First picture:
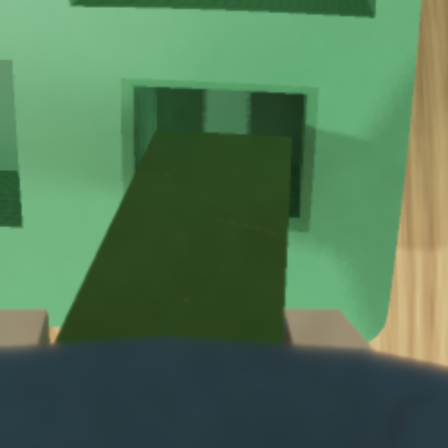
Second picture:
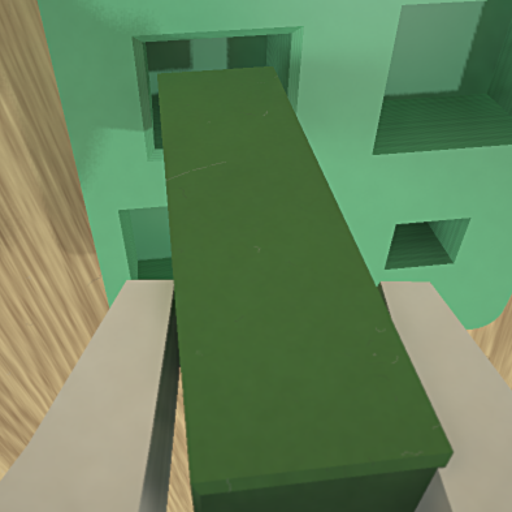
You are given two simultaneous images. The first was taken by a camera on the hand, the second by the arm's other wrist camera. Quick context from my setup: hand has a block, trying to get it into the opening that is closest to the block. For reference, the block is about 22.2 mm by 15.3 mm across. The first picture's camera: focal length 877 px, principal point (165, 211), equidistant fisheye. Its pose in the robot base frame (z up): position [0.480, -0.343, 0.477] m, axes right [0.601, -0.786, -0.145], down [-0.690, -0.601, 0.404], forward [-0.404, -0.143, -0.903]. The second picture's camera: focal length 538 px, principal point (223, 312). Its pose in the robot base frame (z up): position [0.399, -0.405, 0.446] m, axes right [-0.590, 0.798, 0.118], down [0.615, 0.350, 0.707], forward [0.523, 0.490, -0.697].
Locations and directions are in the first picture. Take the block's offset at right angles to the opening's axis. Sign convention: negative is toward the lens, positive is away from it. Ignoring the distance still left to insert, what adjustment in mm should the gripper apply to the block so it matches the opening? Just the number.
-0.7
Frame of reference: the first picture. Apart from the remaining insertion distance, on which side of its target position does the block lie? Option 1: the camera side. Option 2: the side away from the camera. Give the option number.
2
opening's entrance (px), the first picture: (217, 156)
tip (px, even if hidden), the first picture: (222, 175)
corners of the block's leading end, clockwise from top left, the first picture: (160, 132), (287, 139), (282, 217), (161, 209)
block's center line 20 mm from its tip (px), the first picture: (210, 226)
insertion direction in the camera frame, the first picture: [0.14, -0.40, 0.90]
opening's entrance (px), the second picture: (220, 98)
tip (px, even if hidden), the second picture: (216, 107)
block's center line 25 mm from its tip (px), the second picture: (232, 173)
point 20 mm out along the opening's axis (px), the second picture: (232, 145)
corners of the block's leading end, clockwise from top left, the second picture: (161, 75), (268, 68), (265, 135), (167, 143)
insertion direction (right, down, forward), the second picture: [-0.12, -0.71, 0.70]
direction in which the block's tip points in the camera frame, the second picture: [-0.12, -0.71, 0.70]
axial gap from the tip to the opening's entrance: 6.1 mm
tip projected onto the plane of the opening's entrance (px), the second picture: (212, 94)
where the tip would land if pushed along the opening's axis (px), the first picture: (225, 162)
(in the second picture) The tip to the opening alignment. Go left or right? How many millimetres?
1.2 mm right
